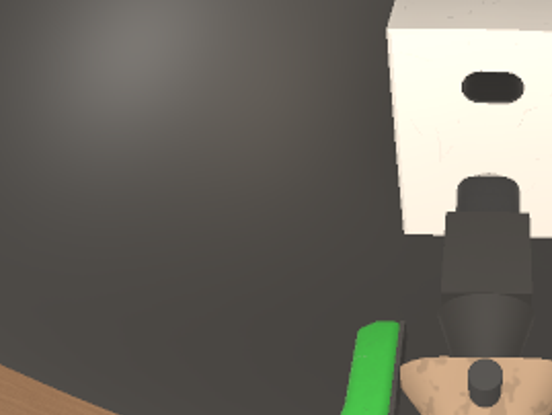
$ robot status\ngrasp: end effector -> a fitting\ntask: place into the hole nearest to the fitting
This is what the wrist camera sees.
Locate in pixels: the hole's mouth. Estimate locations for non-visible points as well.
(492, 87)

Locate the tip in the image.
(488, 187)

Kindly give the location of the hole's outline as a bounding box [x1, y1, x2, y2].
[463, 73, 522, 102]

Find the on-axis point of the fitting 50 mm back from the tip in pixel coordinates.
(485, 407)

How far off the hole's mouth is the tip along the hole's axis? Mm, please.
24 mm

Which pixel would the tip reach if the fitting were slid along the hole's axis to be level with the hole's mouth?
(489, 122)

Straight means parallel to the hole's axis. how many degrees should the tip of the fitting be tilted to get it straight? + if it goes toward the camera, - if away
-7°

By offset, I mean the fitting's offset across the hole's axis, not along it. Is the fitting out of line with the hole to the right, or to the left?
left

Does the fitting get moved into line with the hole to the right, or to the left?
right

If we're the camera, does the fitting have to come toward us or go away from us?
toward us

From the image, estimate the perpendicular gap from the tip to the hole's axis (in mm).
10 mm
